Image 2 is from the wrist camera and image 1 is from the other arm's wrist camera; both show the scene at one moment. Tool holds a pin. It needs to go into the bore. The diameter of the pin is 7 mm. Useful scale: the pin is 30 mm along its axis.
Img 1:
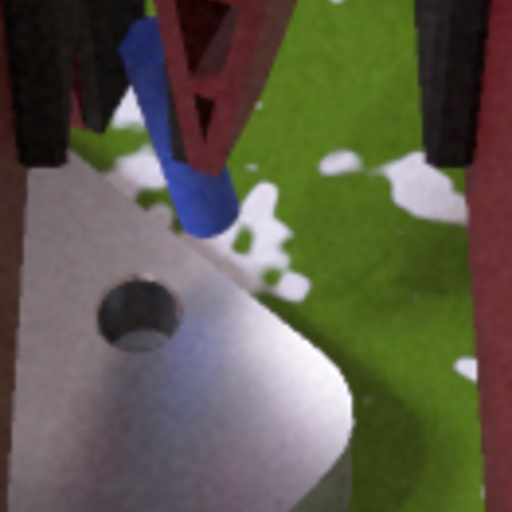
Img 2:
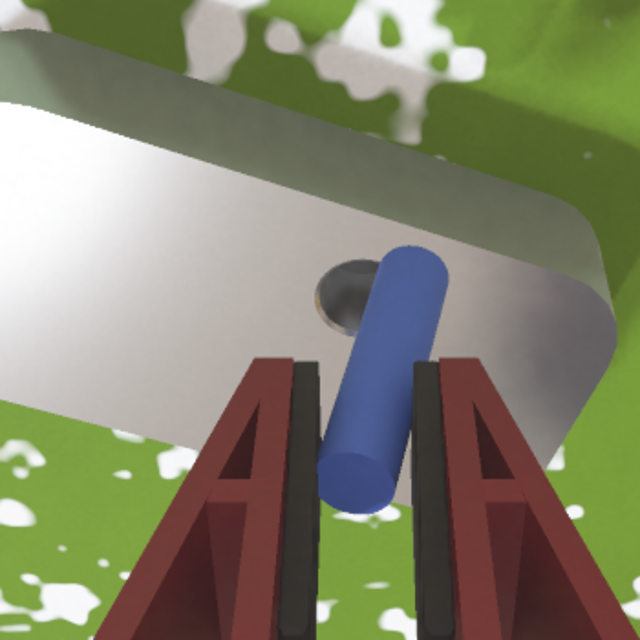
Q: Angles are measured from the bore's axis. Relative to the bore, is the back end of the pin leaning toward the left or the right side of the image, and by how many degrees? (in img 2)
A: Toward the left side, 11.0 degrees
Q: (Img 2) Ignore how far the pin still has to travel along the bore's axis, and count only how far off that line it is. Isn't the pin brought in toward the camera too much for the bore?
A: Yes
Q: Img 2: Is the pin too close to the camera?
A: Yes.
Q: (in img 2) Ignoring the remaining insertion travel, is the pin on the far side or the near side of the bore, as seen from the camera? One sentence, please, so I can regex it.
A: It is on the near side.
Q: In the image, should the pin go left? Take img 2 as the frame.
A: Yes
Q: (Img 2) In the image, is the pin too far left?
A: No
